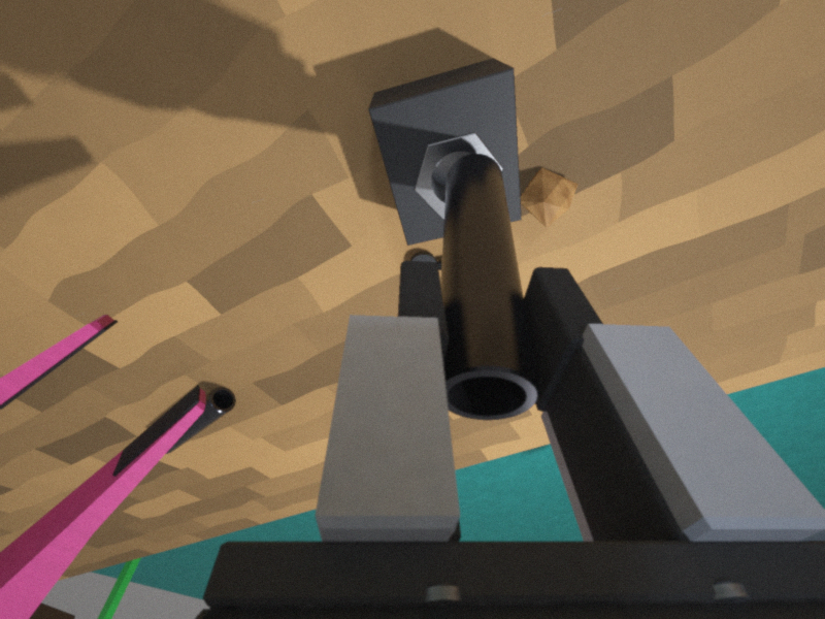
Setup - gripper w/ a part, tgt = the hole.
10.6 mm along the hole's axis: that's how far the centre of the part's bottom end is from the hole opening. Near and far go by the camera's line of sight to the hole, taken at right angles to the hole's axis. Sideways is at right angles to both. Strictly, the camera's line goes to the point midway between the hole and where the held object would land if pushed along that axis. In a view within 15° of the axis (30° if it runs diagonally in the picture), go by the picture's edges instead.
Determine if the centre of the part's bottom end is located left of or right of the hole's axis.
right
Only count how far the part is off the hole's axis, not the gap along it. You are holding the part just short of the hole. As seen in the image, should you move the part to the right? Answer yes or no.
No
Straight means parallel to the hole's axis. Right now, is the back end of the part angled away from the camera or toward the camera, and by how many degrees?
Away from the camera, 4 degrees
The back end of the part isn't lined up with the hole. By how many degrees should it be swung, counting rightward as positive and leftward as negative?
+9°
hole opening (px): (458,179)
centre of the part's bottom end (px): (474,181)
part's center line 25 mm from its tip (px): (475,213)
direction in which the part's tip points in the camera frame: [0.09, -0.73, 0.68]
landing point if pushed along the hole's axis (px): (470,172)
